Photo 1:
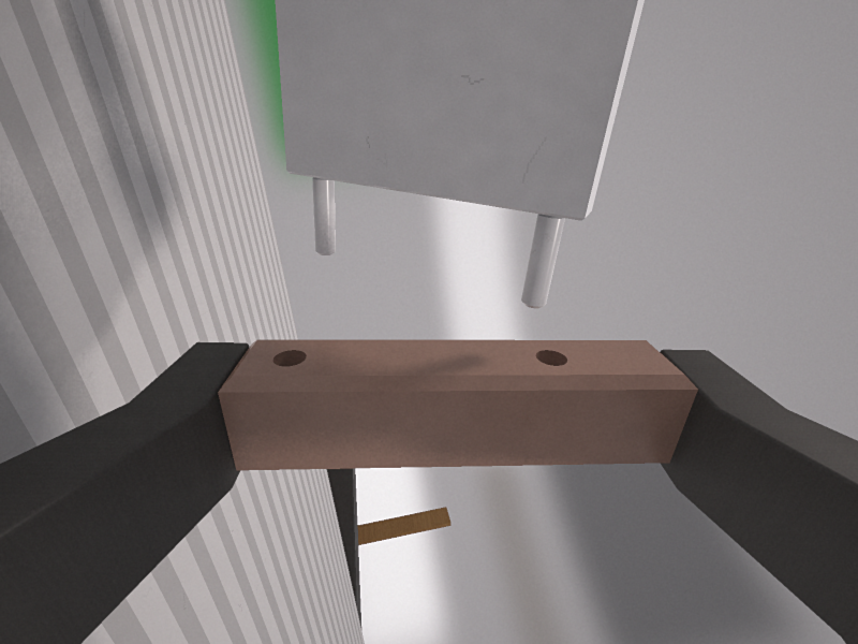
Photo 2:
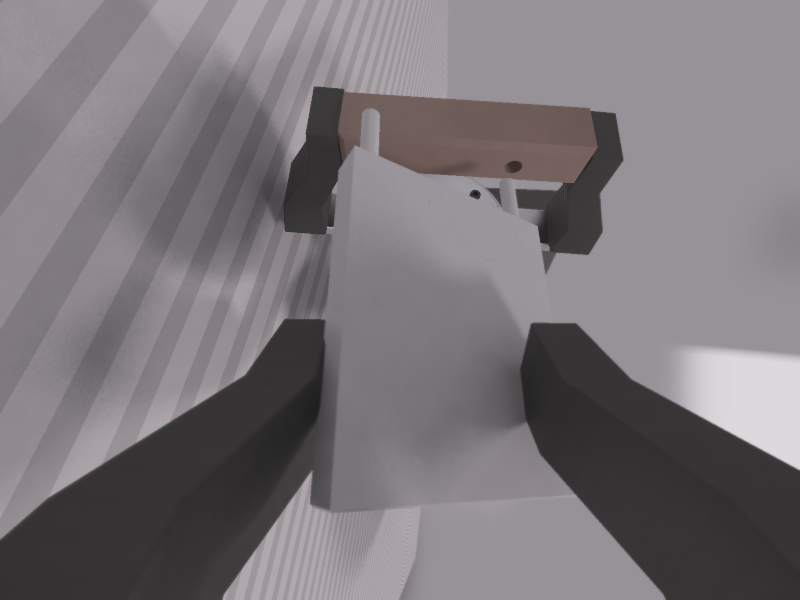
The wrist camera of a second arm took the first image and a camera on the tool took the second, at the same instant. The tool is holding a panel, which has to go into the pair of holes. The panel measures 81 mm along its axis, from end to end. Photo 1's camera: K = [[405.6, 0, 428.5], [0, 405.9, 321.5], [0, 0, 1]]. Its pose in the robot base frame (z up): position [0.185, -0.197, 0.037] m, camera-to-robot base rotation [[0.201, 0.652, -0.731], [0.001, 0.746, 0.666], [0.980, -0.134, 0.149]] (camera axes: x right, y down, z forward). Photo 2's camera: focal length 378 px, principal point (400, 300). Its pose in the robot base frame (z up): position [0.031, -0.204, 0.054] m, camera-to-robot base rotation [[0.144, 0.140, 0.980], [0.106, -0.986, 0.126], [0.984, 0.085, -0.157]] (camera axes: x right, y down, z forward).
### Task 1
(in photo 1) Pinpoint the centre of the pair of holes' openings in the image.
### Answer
(423, 357)

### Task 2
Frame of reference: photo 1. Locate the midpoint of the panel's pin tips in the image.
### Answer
(418, 276)

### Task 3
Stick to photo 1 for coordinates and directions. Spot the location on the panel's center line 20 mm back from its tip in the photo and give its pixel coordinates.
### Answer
(426, 162)

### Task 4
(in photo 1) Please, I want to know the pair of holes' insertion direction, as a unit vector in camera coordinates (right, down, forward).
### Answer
[-0.03, 0.90, 0.43]

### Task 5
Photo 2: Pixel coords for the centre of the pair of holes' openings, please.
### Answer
(441, 162)

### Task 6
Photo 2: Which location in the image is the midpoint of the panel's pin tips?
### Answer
(445, 151)

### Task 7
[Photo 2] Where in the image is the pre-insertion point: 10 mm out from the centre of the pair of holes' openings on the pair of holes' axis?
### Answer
(441, 189)

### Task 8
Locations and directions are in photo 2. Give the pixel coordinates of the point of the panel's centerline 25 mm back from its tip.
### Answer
(450, 233)

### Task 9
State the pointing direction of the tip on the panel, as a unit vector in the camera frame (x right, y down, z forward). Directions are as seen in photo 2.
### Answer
[0.01, -0.92, 0.39]

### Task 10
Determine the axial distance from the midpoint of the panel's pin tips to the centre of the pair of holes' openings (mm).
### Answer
9

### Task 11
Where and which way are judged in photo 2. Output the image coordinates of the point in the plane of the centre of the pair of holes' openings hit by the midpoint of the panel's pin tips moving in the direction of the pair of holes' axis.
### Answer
(446, 124)

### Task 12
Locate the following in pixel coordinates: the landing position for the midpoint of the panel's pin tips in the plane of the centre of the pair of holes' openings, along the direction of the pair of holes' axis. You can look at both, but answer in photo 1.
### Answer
(417, 321)

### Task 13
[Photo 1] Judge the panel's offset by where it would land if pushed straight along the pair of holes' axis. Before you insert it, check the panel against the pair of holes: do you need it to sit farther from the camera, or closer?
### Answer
Closer

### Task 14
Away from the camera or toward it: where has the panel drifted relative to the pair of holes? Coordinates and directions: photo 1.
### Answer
Away from it

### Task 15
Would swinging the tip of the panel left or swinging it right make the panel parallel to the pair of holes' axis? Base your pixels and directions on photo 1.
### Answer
right

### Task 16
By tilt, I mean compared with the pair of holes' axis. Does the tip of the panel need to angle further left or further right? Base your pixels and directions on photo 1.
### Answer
Further right

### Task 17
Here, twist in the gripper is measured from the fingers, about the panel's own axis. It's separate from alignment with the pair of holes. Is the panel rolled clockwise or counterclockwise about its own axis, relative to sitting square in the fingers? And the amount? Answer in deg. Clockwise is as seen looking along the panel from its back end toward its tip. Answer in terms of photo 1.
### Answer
30° clockwise

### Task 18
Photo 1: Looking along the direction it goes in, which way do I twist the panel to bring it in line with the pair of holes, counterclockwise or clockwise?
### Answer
Twist it 30° counterclockwise.

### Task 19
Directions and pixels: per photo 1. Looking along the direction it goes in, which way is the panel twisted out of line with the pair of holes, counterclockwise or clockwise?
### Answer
It's twisted 30° clockwise out of line.

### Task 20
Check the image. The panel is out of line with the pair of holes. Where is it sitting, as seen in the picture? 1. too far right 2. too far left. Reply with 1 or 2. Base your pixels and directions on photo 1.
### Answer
2

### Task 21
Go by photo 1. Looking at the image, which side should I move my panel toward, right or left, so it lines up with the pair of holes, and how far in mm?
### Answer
Right, 1 mm

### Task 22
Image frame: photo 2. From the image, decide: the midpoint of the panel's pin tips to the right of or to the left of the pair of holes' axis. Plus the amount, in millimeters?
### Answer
1 mm right

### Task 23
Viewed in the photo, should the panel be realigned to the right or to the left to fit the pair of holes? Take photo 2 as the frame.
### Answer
Left

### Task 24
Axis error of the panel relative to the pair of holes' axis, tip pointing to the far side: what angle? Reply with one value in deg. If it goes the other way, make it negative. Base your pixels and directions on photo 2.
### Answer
-1

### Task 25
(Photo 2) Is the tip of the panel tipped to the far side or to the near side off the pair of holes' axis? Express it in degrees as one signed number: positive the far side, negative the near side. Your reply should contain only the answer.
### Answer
-1
